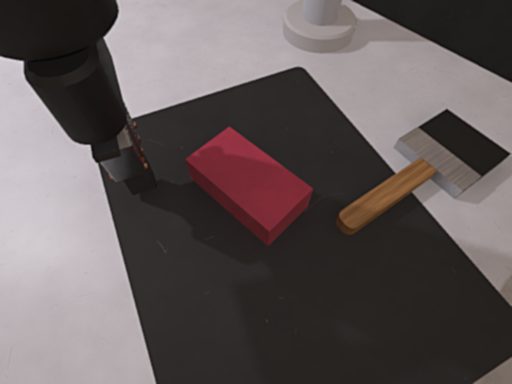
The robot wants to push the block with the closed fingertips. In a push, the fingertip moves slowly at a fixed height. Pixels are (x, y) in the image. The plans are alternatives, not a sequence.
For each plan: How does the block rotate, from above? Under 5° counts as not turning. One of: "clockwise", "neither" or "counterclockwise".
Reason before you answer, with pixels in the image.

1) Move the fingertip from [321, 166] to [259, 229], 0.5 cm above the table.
Center of mass: [247, 183]
Looking along the push, its line passes 3.3 cm left of the center of mass.
Pushing on the left turns it clockwise.
Answer: clockwise

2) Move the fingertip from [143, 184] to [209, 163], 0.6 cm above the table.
Center of mass: [247, 183]
Looking along the push, its line passes 3.7 cm left of the center of mass.
Pushing on the left turns it clockwise.
Answer: clockwise

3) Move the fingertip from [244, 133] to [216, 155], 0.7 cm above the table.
Center of mass: [247, 183]
Looking along the push, its line passes 4.6 cm right of the center of mass.
Pushing on the right turns it counterclockwise.
Answer: counterclockwise

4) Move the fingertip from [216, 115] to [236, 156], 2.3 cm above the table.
Center of mass: [247, 183]
The line of the push goes through the center of mass.
That leaves almost no lever to turn it.
Answer: neither

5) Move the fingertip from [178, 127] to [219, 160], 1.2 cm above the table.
Center of mass: [247, 183]
Looking along the push, its line passes 0.1 cm left of the center of mass.
That leaves almost no lever to turn it.
Answer: neither

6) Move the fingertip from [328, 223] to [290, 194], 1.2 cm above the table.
Center of mass: [247, 183]
Looking along the push, its line passes 1.8 cm right of the center of mass.
Pushing on the right turns it counterclockwise.
Answer: counterclockwise
